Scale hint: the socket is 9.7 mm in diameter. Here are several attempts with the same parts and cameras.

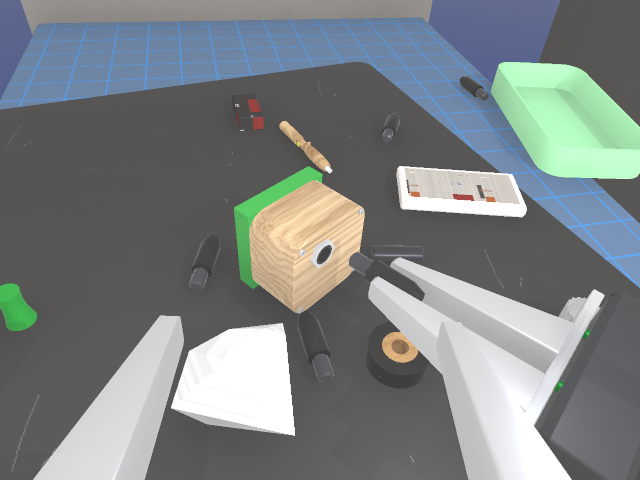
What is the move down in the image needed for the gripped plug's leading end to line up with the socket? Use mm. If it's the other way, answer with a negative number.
7.2

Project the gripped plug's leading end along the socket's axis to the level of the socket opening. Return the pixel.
(328, 242)

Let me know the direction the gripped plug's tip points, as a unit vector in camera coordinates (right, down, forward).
[-0.75, -0.46, 0.47]

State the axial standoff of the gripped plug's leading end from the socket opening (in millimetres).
17.5 mm

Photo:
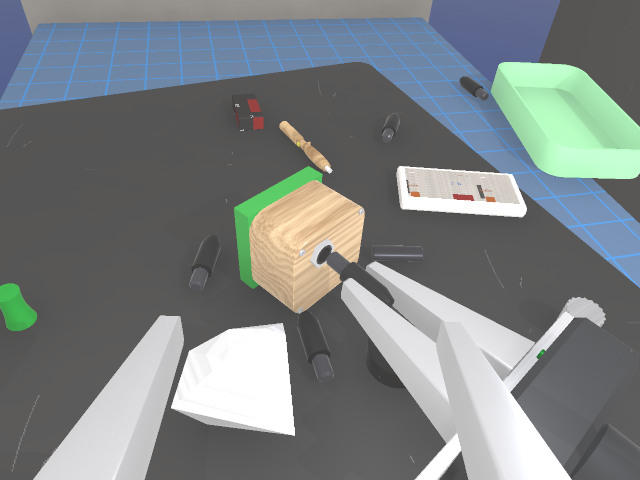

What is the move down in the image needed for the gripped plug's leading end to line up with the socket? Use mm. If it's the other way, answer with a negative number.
1.1

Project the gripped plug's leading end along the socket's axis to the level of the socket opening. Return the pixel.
(324, 252)

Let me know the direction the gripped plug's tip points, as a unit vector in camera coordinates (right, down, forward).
[-0.69, -0.57, 0.45]

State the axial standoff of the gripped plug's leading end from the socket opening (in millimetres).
4.8 mm

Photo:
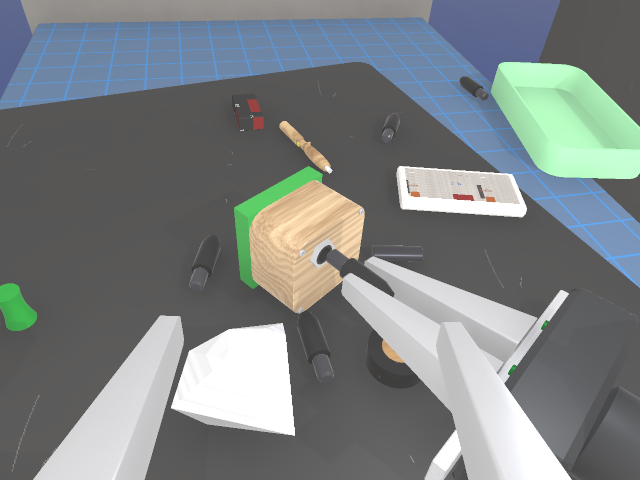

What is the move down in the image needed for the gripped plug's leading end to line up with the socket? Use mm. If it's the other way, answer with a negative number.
2.0

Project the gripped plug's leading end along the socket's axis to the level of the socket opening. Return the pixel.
(327, 252)

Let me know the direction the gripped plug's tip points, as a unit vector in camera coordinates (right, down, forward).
[-0.70, -0.52, 0.49]

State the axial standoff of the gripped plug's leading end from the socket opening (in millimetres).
2.2 mm

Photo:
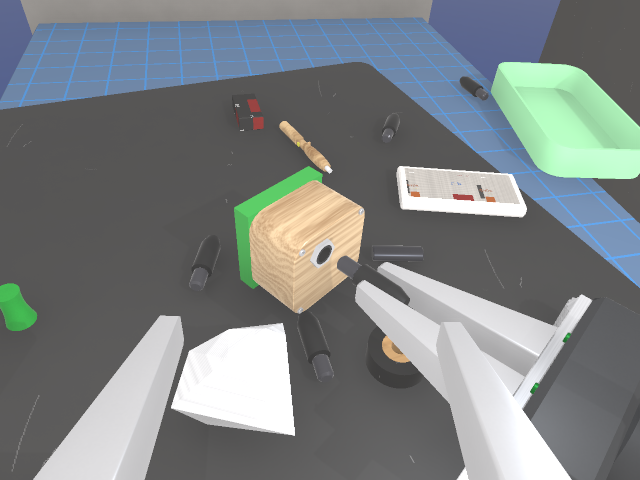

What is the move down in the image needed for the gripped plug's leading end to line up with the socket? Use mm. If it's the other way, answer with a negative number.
2.1

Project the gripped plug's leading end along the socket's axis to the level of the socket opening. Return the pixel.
(324, 250)

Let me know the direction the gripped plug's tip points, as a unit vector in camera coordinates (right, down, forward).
[-0.74, -0.49, 0.46]

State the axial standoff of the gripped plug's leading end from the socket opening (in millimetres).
11.9 mm

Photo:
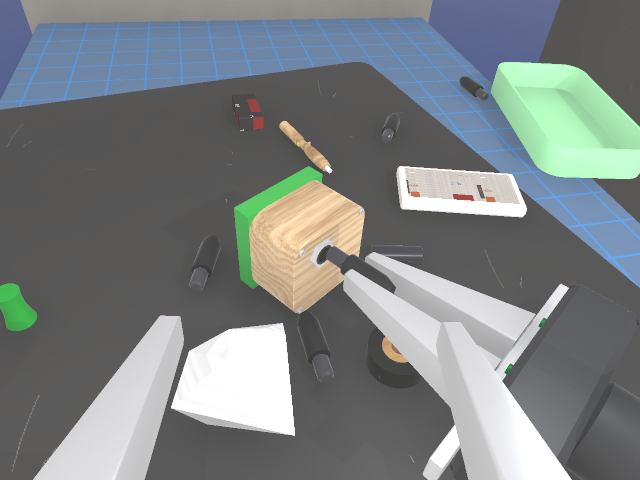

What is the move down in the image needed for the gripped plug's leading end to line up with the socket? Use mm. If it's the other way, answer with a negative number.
3.0

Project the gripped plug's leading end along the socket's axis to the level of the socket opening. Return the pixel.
(329, 251)

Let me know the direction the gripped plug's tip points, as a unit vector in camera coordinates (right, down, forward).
[-0.75, -0.49, 0.45]

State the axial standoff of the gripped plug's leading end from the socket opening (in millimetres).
0.2 mm

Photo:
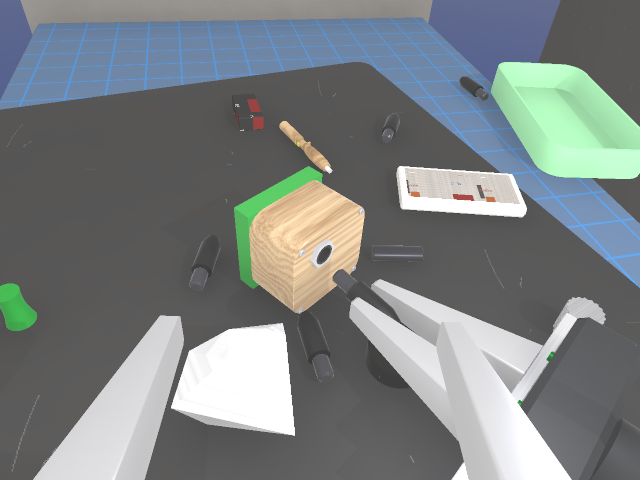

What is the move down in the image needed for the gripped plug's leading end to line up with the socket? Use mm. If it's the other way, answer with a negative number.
-4.9

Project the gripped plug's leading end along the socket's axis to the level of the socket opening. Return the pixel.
(322, 264)

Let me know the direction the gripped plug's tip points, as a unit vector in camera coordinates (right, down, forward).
[-0.72, -0.63, 0.31]

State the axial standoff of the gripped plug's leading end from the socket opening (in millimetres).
10.7 mm

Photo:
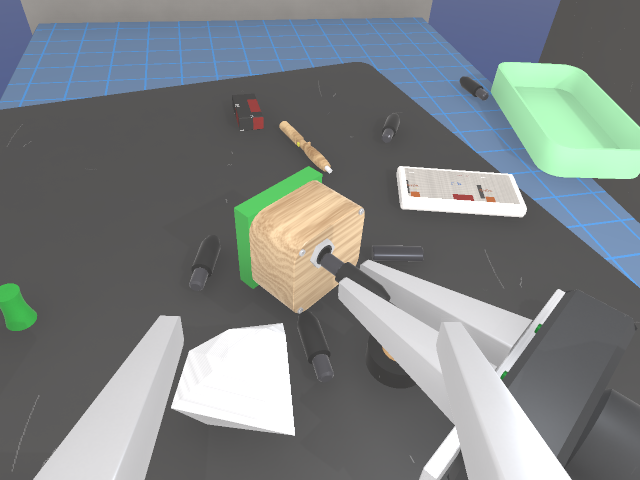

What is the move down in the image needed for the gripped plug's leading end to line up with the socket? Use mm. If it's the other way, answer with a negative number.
-1.7

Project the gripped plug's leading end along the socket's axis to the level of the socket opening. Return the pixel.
(323, 257)

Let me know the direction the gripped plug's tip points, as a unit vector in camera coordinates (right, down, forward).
[-0.74, -0.52, 0.41]

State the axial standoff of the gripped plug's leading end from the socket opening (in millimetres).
0.8 mm

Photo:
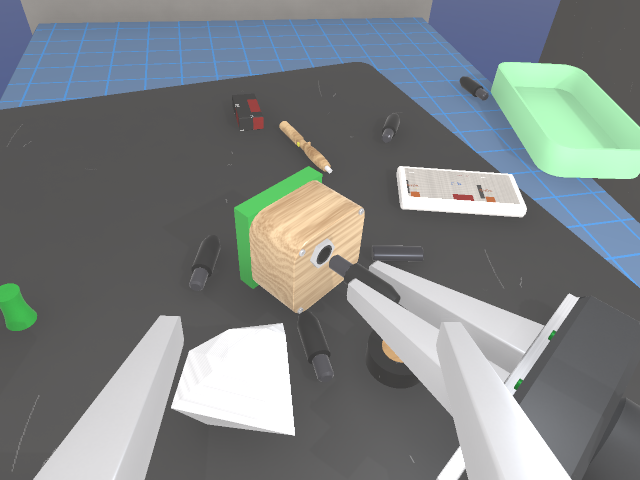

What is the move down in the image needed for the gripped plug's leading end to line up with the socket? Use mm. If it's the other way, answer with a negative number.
0.0

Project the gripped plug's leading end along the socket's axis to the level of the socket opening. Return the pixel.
(324, 254)

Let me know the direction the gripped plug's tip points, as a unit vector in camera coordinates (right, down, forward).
[-0.75, -0.49, 0.45]

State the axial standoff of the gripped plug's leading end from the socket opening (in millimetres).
6.4 mm
